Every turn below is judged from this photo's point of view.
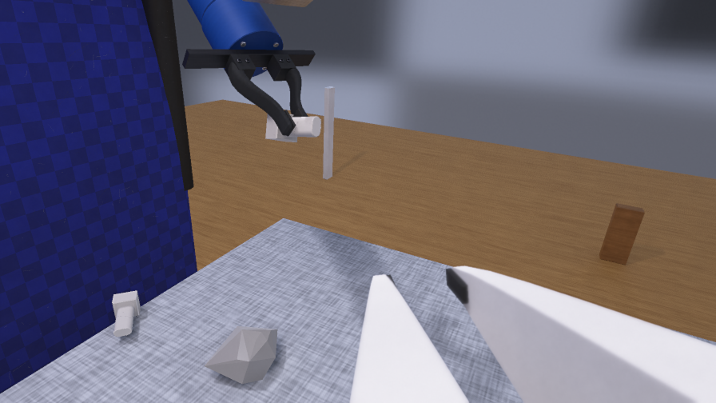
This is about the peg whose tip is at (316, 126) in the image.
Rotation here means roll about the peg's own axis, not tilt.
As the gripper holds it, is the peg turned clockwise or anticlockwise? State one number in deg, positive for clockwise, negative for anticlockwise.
15.4
